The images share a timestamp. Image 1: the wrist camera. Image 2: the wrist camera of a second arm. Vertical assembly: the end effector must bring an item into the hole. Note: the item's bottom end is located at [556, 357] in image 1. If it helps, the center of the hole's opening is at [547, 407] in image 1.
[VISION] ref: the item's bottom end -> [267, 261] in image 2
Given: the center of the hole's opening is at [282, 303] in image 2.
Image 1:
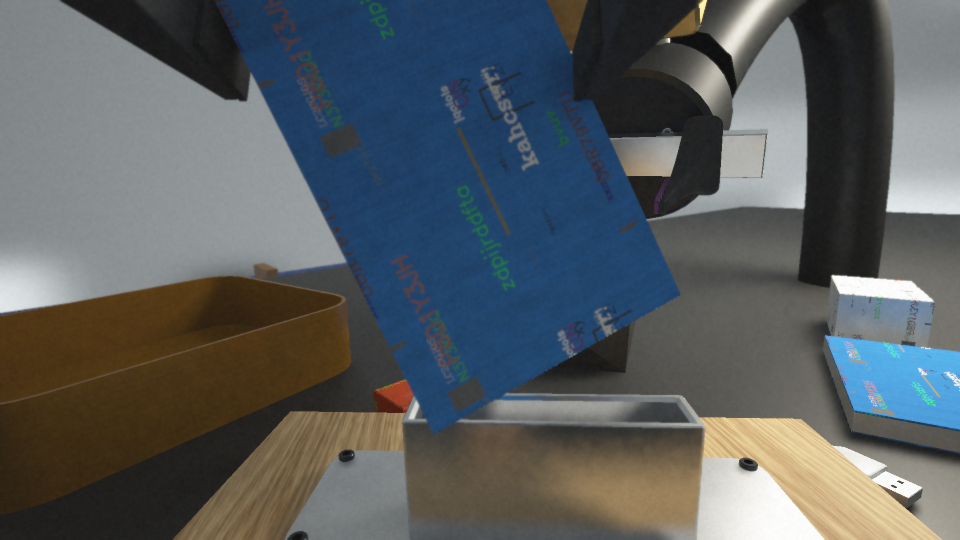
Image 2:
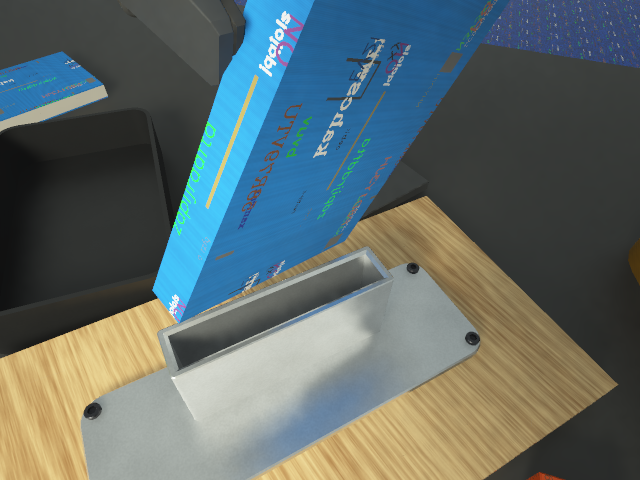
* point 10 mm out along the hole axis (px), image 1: [548, 375]
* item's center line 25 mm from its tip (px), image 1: [516, 274]
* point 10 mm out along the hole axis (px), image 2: [281, 286]
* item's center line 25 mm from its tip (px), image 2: [298, 204]
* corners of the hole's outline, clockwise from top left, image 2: [166, 334], [365, 252], [384, 276], [177, 367]
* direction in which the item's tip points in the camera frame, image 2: [-0.43, 0.68, 0.59]
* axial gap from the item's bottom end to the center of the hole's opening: 18 mm
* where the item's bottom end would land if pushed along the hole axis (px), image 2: [270, 292]
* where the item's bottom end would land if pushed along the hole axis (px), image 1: [555, 418]
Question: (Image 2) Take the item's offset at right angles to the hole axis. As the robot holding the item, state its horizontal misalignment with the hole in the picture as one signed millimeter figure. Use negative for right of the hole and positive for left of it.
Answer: +4 mm
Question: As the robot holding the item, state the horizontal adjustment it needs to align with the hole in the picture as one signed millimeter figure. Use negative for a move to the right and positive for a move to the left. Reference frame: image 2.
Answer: -4 mm
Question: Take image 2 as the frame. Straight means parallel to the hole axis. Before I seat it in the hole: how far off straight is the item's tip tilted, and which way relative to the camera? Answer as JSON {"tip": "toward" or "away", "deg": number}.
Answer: {"tip": "toward", "deg": 4}
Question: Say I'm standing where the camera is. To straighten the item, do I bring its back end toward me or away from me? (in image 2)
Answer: Toward
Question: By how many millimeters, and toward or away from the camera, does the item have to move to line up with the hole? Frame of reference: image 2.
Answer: 5 mm toward the camera.
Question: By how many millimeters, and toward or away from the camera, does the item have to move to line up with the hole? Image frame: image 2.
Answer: 5 mm toward the camera.
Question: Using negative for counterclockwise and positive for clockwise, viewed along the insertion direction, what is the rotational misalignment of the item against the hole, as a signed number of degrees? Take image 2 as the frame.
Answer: -19°
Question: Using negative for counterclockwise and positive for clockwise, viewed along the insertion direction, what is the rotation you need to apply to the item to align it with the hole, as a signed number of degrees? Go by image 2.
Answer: +19°
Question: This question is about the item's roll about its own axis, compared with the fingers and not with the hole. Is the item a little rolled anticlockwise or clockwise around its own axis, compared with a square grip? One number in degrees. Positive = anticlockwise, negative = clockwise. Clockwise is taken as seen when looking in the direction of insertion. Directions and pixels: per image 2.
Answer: +13
